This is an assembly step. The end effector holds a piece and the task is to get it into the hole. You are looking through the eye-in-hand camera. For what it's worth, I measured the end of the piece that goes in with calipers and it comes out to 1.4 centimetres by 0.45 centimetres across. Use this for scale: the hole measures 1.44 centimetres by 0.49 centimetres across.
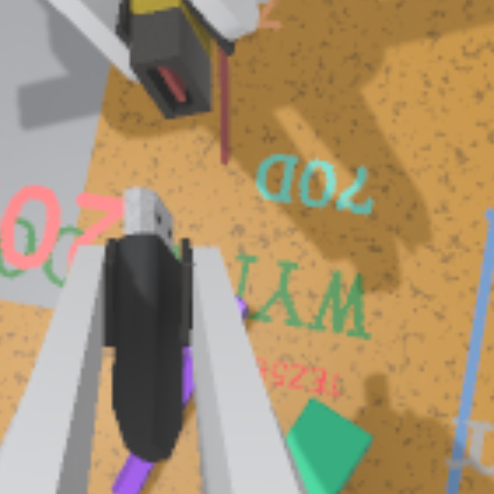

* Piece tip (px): (151, 204)
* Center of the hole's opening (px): (172, 89)
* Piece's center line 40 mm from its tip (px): (148, 434)
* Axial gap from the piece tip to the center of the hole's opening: 22 mm
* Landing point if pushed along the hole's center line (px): (153, 93)
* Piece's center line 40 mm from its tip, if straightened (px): (148, 434)
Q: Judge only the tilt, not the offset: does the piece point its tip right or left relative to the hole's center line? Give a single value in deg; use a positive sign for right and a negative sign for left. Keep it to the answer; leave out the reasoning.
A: 0
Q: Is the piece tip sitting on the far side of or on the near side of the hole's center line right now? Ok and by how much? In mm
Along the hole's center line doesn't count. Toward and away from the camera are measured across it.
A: Far side, 2 mm
